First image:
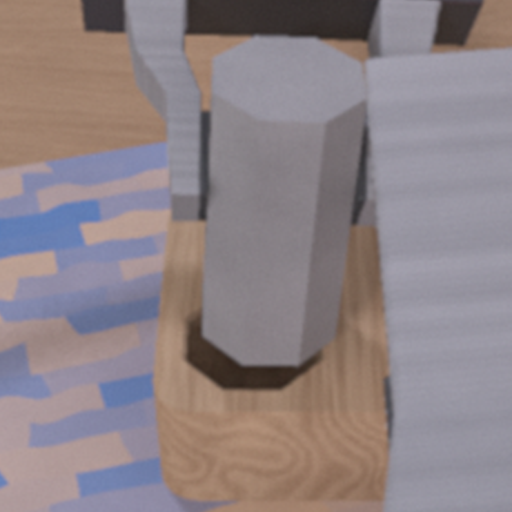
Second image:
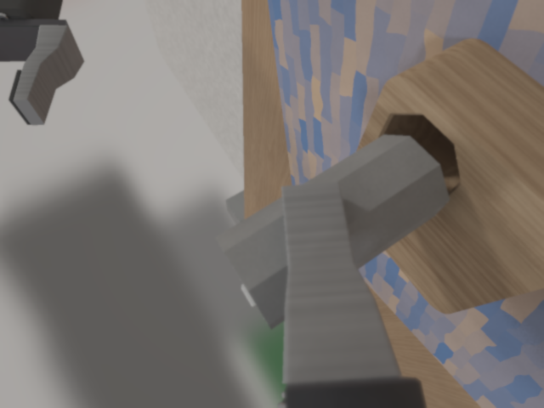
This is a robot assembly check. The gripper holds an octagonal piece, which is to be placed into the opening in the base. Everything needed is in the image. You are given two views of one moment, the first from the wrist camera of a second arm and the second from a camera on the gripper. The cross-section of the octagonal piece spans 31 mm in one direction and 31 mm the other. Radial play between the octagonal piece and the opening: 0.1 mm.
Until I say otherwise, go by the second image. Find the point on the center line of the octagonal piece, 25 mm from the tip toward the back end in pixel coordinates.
(352, 212)
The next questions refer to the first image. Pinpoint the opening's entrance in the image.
(252, 338)
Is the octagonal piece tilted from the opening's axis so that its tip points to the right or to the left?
Left
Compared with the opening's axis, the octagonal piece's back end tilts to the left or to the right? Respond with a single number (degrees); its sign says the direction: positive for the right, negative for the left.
3
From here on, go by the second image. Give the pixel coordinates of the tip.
(409, 175)
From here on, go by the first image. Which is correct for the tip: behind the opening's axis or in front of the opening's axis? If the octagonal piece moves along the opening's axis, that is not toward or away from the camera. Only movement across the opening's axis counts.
Behind
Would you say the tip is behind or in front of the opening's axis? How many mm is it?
3.0 mm behind
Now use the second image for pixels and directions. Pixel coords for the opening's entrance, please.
(415, 158)
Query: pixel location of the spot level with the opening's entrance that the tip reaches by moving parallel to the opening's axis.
(417, 170)
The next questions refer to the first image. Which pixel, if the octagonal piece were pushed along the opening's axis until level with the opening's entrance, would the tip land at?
(268, 329)
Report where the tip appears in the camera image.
(268, 317)
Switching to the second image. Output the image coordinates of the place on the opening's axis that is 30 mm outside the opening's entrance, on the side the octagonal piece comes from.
(347, 200)
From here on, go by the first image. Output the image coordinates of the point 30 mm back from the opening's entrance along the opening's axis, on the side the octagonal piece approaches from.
(252, 242)
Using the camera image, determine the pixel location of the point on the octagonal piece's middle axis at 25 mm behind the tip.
(274, 237)
